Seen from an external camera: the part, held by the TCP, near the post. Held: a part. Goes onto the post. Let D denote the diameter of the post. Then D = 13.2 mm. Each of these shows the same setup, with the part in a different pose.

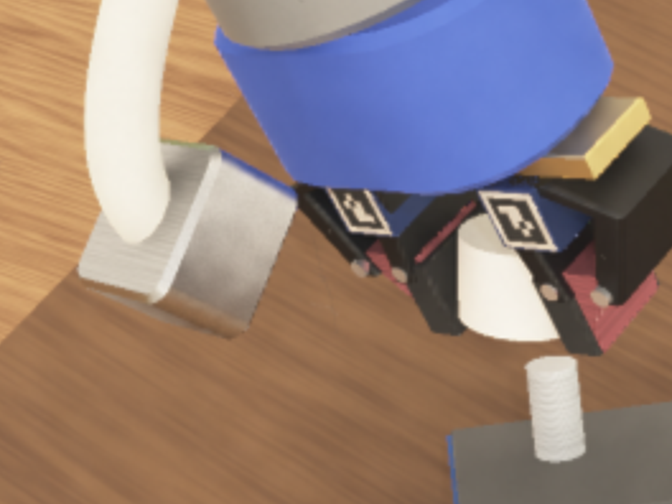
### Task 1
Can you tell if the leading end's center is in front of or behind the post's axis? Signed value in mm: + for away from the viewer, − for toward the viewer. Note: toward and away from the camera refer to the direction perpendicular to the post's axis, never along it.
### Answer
-32.0
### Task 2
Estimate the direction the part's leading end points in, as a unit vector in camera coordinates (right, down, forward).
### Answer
[-0.01, 0.94, 0.33]

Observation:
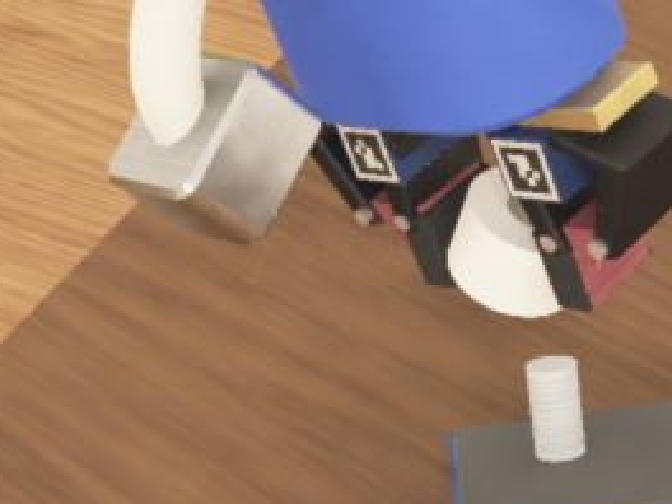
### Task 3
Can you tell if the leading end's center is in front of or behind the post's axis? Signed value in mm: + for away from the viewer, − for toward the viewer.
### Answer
-7.1
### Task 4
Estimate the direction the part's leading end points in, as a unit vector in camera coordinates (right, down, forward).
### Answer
[-0.28, 0.75, 0.60]

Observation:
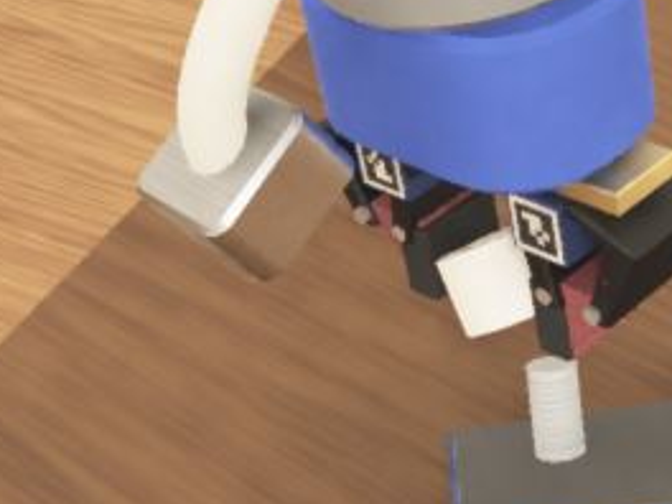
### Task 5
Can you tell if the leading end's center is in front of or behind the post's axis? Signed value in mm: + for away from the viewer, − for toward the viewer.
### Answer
-4.8
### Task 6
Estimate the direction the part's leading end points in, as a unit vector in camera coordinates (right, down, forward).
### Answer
[0.39, 0.92, 0.05]

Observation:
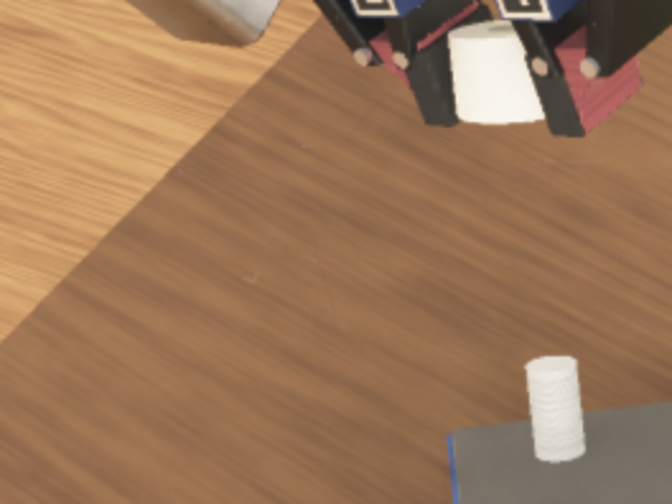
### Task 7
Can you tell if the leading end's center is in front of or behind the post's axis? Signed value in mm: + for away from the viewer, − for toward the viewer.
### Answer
0.0
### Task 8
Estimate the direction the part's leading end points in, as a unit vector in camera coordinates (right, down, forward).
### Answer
[0.10, 0.97, 0.24]

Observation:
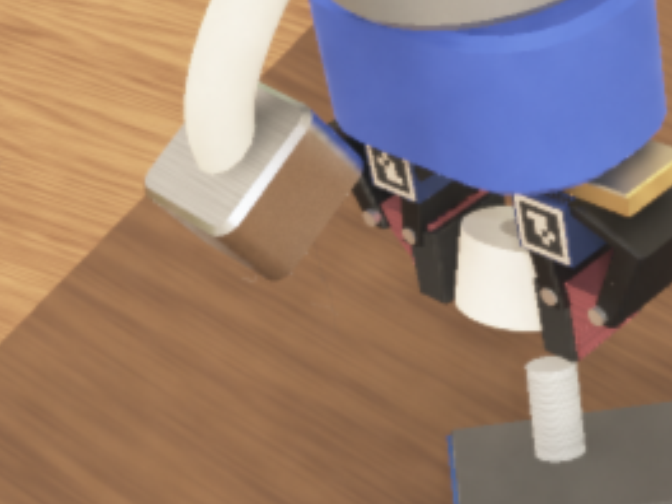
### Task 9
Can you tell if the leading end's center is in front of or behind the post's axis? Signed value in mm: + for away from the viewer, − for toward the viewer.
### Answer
-5.0
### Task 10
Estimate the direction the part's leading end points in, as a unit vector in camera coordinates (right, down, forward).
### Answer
[-0.09, 0.94, 0.34]

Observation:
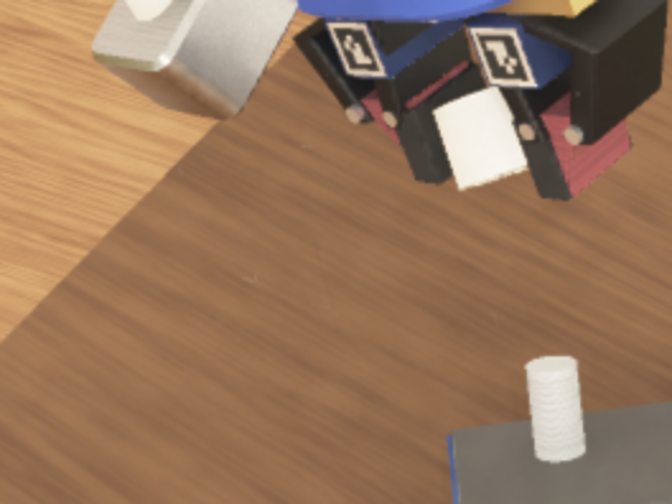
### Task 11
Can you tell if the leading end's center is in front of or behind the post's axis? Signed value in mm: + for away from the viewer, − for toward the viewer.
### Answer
0.3
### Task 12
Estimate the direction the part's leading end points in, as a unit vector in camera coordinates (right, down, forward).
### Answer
[0.31, 0.95, 0.00]

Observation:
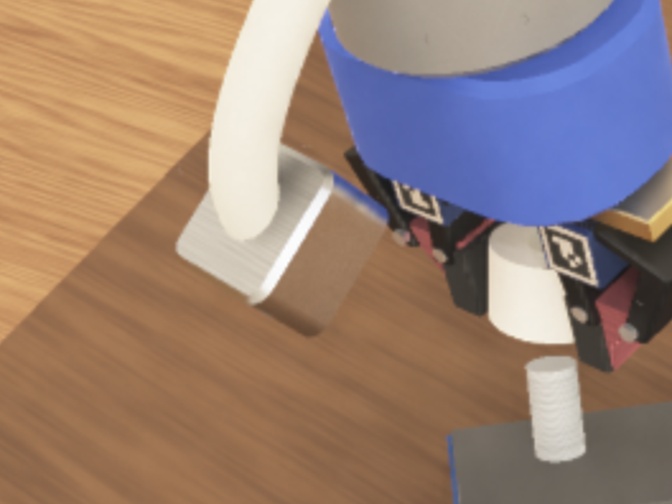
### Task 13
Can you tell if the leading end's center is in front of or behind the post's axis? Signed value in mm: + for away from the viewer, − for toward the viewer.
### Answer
1.9
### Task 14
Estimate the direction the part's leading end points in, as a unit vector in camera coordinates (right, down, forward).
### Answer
[-0.02, 0.91, 0.40]

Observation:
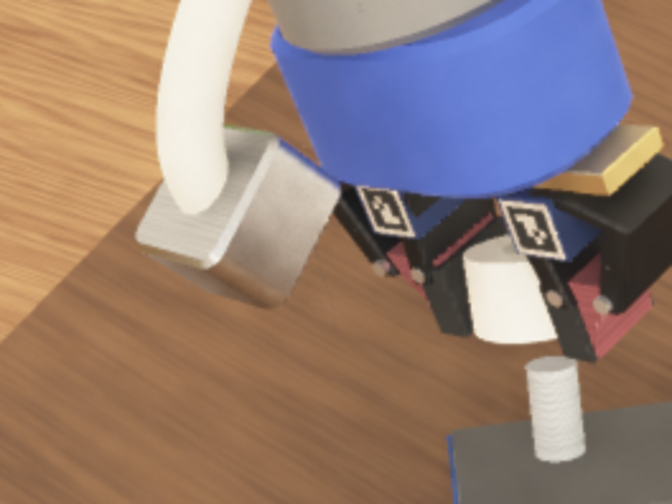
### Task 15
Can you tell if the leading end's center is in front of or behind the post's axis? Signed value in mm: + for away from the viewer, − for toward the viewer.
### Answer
-0.3
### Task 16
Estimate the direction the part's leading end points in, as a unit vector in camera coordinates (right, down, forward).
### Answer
[0.13, 0.97, 0.21]
